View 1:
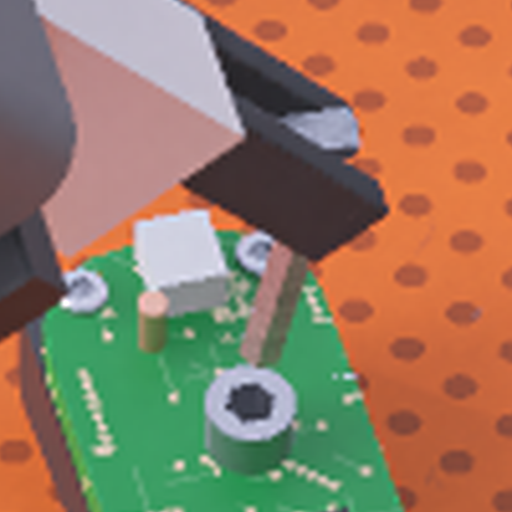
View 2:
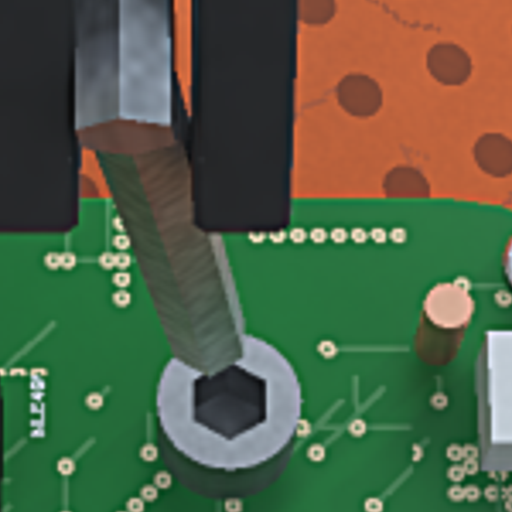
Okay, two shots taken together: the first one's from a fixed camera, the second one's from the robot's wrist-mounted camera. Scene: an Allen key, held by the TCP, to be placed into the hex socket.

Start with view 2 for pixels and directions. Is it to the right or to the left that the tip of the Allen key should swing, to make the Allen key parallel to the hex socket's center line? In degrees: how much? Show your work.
Tip at [209, 339]
30 mm back along its center line: [157, 182]
If it were straight, that would be at [226, 126]
The difference has a component of 63.0 px to the left
At about 19.76 px/mm, that's 63.0 / 19.76 = 3.2 mm
Its rear end leans asin(3.2 / 30) = 6° that way, so its tip points to the right
=> 6° left
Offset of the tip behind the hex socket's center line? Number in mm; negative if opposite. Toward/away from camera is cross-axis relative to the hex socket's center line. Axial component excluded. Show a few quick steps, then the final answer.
View 2: tip at [209, 339], hex socket at [229, 400]
View 1: tip at [260, 351], hex socket at [250, 402]
Let g be the gap along the axis, d the offset away from view 2's camera, and s the offset to the right in view 2
s ≈ -1.6 mm
In view 2 it looks 3.6 mm out along the axis: 0.34 g + 0.94 d + 0.01 s = 3.6
In view 1 it looks 5.5 mm out along the axis: 0.56 g - 0.19 d + 0.81 s = 5.5
Solving: g = 12.0 mm, d = -0.5 mm
=> -0.5
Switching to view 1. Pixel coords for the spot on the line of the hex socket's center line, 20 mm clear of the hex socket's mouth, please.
[255, 295]
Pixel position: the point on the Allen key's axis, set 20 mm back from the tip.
[290, 255]
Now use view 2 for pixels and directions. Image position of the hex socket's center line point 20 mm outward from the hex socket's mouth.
[241, 286]
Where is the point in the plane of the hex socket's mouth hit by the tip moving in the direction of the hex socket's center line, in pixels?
[204, 404]
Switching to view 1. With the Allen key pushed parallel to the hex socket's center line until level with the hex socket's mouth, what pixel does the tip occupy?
[257, 414]
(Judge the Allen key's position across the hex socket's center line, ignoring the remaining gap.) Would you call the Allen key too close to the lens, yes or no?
Yes
